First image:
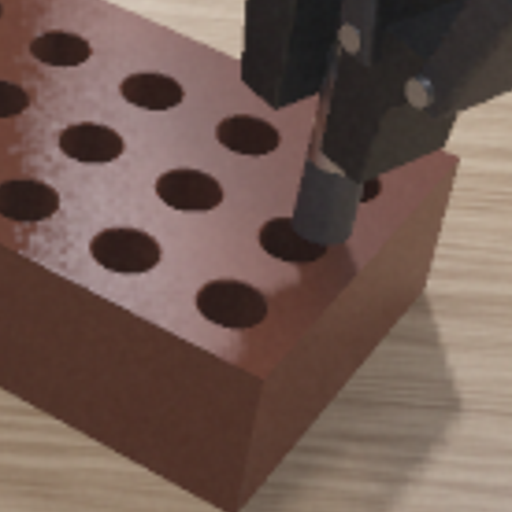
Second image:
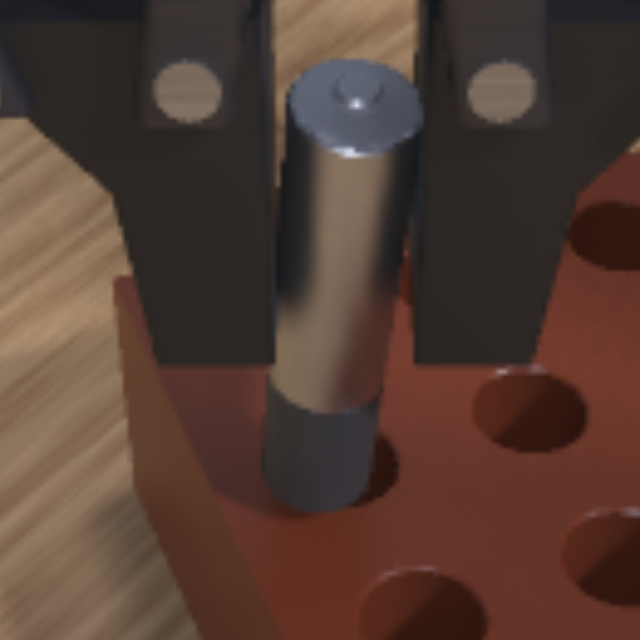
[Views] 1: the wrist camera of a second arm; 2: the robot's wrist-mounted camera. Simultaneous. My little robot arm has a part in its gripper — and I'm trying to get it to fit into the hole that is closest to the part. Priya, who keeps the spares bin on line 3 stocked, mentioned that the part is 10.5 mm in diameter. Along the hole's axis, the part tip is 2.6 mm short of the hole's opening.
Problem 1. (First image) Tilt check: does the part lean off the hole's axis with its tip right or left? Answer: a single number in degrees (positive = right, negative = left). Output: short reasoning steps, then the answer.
Tip at [321, 229]
10 mm back along its center line: [332, 181]
If it were straight, that would be at [331, 184]
The difference has a component of 0.7 px right
At about 5.99 px/mm, that's 0.7 / 5.99 = 0.1 mm
Its top leans asin(0.1 / 10) = 1° that way, so its tip points left
Answer: -1
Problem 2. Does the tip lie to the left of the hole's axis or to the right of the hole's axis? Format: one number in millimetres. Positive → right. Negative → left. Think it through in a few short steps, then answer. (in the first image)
Tip at [321, 229], hole at [292, 239]
Gap along the axis ≈ 2.6 mm
Pushed straight in, it lands at [318, 240]
Its miss has a component of 25.4 px right
Scale that way ≈ 5.86 px/mm
Offset = 25.4 / 5.86 = 4.3 mm
Answer: 4.3
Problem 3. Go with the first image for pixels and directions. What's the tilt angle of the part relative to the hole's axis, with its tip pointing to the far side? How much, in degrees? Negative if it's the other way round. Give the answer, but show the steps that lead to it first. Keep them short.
Tip at [321, 229]
10 mm back along its center line: [332, 181]
If it were straight, that would be at [331, 184]
The difference has a component of 3.6 px to the far side
At about 3.61 px/mm, that's 3.6 / 3.61 = 1.0 mm
Its top leans asin(1.0 / 10) = 6° that way, so its tip points to the near side
Answer: -6
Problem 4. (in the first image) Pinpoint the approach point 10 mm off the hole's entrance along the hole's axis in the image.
[302, 195]
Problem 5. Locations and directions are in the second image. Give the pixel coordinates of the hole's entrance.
[338, 461]
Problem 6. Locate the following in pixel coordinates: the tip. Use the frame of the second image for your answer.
[315, 471]
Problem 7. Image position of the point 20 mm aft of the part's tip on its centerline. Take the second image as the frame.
[331, 326]
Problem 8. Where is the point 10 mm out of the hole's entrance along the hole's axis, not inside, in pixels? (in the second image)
[341, 387]
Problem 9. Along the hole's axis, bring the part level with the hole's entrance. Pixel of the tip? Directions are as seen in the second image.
[314, 490]
